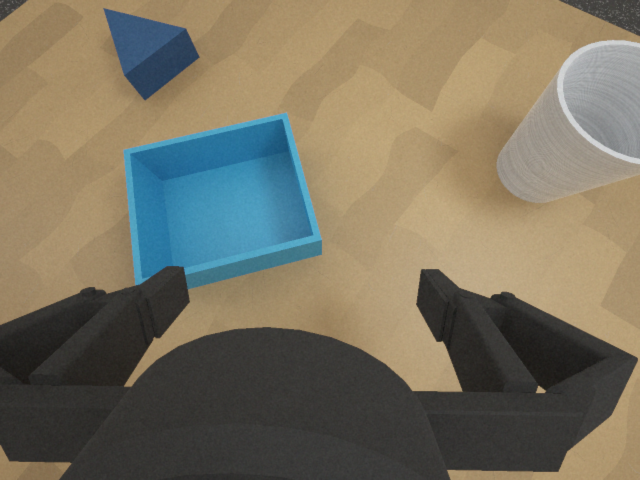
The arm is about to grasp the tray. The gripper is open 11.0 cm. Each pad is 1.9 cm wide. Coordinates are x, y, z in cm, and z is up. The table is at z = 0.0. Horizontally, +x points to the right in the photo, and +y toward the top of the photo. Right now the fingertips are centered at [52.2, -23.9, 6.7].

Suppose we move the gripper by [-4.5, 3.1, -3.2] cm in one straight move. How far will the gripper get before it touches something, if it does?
About 4.4 cm

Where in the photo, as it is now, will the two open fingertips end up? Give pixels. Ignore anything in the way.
[145, 239] and [323, 240]

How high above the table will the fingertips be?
3.6 cm

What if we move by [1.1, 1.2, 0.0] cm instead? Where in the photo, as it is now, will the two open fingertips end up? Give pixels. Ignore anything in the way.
[213, 259] and [439, 262]

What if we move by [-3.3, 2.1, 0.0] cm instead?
[126, 242] and [346, 244]
